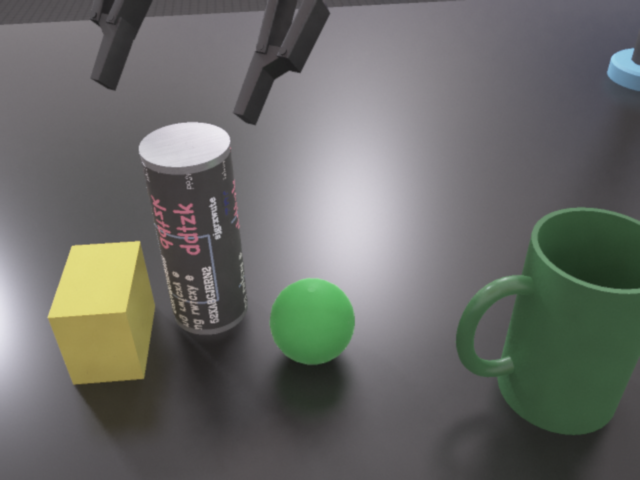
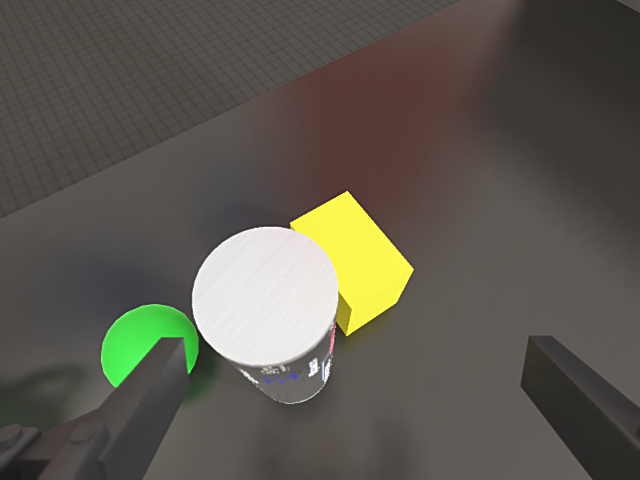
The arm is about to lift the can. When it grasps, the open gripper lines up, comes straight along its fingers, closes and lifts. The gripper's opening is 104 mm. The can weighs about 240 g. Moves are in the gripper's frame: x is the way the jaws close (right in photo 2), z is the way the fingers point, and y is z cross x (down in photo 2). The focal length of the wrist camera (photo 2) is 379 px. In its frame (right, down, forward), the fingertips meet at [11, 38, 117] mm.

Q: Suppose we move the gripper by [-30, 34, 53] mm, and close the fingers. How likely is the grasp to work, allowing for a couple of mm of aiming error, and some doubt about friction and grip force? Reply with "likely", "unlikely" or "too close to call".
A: likely

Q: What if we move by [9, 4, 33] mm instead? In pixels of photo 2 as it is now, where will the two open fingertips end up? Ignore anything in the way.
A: [238, 322] and [502, 321]

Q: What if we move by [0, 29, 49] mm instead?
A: [230, 353] and [459, 352]
